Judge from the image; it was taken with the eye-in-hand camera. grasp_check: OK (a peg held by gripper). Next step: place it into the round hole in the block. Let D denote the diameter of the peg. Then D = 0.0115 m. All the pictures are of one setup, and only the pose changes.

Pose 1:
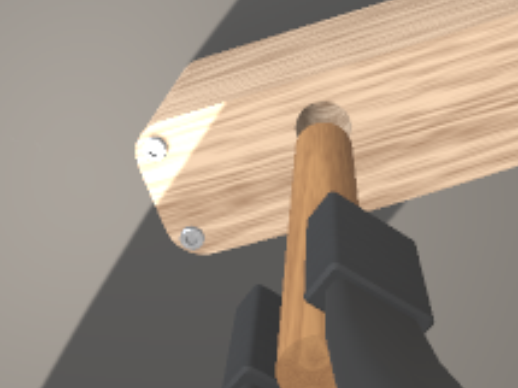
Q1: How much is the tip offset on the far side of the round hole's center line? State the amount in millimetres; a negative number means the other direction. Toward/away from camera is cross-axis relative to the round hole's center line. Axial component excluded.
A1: 0.0
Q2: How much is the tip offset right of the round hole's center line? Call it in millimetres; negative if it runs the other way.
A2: 0.0
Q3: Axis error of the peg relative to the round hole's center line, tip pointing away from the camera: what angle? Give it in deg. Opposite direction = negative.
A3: 0.0
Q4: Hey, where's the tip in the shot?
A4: (323, 149)
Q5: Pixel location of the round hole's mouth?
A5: (323, 128)
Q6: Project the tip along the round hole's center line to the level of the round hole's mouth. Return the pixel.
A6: (323, 128)
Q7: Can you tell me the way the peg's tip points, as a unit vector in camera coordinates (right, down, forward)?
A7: [0.00, -0.25, 0.97]

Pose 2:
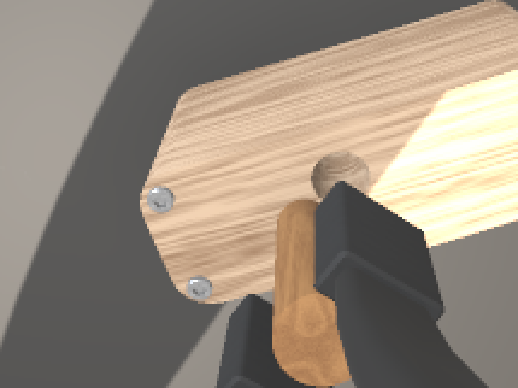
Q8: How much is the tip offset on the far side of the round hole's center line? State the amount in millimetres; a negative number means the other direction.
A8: 8.3
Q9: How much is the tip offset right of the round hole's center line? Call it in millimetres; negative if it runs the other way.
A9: -8.4
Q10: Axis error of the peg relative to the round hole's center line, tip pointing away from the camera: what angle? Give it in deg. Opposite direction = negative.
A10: 19.0
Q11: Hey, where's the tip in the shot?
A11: (304, 226)
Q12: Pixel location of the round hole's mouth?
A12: (340, 178)
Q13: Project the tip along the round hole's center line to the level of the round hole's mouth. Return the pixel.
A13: (304, 217)
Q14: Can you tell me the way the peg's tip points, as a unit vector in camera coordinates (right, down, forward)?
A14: [-0.05, 0.04, 1.00]

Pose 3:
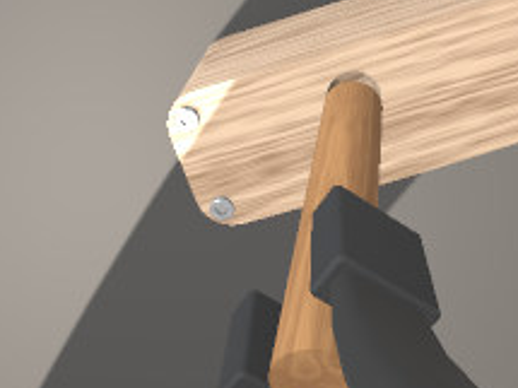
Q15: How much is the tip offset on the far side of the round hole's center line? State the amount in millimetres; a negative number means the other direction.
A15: -3.9
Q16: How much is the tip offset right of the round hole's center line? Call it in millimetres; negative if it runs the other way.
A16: -0.4
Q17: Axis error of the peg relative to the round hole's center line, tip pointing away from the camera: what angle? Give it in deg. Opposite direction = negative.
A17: -8.1
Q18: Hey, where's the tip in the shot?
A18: (353, 107)
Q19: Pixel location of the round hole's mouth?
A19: (353, 97)
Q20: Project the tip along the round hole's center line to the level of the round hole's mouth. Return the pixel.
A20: (349, 81)
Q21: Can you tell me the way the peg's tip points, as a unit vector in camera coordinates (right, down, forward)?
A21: [0.10, -0.40, 0.91]

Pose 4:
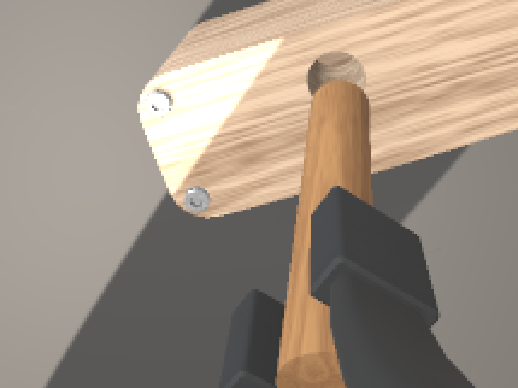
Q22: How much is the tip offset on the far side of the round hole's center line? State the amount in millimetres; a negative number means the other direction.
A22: 2.9
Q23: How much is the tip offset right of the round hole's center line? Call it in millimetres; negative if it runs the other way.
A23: 0.3
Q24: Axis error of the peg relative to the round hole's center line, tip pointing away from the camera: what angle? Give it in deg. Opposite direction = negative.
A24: -9.0
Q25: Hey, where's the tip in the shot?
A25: (340, 106)
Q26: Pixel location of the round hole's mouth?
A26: (336, 80)
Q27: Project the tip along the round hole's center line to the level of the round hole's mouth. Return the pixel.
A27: (338, 93)
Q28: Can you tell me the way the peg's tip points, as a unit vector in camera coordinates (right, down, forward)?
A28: [0.05, -0.40, 0.91]

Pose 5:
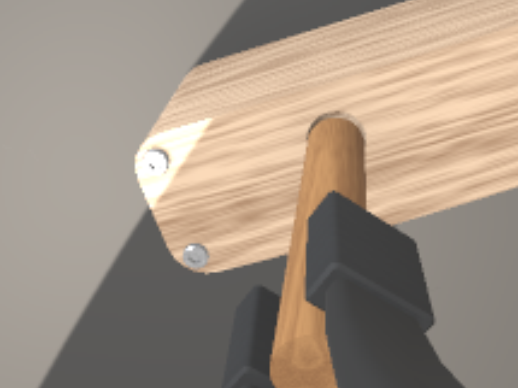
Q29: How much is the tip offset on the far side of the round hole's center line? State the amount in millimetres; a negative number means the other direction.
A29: 0.3
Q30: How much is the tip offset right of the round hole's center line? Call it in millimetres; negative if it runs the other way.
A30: -0.1
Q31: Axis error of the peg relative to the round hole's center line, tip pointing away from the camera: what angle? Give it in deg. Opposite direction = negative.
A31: -0.7
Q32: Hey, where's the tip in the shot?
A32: (336, 144)
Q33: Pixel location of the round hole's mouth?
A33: (336, 139)
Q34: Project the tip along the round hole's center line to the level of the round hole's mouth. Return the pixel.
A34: (335, 140)
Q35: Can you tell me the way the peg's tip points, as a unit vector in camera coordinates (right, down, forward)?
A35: [0.05, -0.26, 0.96]

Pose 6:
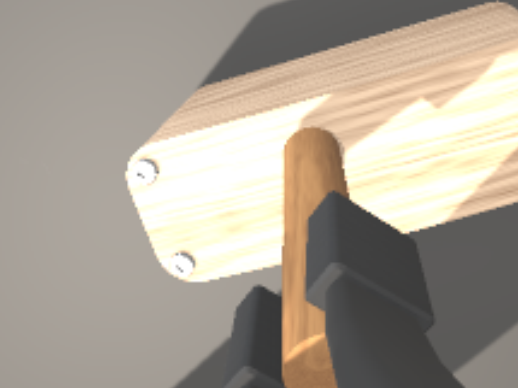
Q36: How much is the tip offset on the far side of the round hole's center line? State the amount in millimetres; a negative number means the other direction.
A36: -2.0
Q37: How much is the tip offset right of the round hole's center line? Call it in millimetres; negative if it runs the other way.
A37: -1.0
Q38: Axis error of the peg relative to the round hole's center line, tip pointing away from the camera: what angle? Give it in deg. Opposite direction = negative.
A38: -0.5
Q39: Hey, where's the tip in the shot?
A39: (311, 153)
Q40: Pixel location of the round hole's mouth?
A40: (316, 155)
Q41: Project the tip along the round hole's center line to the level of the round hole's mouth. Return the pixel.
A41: (314, 145)
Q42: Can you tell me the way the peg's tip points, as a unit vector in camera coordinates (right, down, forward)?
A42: [-0.04, -0.24, 0.97]

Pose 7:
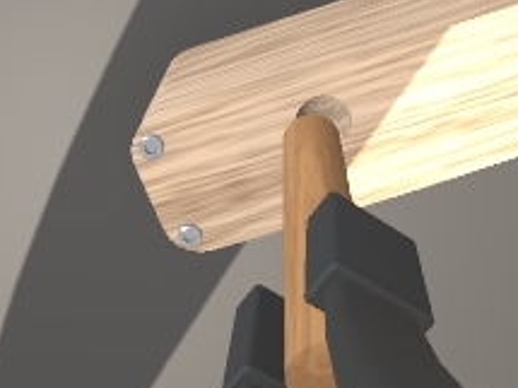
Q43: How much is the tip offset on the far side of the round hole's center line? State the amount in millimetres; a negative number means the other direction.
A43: -0.5
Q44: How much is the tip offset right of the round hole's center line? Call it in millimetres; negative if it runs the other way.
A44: -2.9
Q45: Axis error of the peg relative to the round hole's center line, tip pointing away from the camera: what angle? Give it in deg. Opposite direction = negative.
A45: 0.0
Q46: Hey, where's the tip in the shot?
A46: (311, 141)
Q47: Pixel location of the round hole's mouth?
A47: (323, 122)
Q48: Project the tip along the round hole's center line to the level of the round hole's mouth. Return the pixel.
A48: (309, 121)
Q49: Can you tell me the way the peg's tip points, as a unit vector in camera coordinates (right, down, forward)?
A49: [-0.05, -0.28, 0.96]

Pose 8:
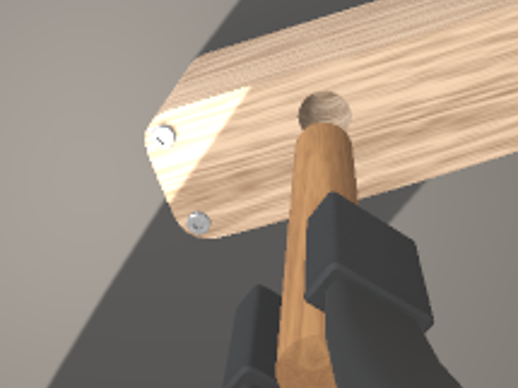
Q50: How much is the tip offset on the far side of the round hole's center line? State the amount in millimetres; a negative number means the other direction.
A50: -0.1
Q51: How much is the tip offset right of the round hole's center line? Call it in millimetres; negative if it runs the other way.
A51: -0.3
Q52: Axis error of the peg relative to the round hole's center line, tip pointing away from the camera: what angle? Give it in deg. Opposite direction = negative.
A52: -0.3
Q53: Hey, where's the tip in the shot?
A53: (323, 149)
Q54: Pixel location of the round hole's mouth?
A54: (324, 116)
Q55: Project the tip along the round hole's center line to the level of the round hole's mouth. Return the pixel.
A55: (323, 116)
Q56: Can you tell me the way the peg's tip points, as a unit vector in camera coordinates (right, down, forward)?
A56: [0.00, -0.25, 0.97]
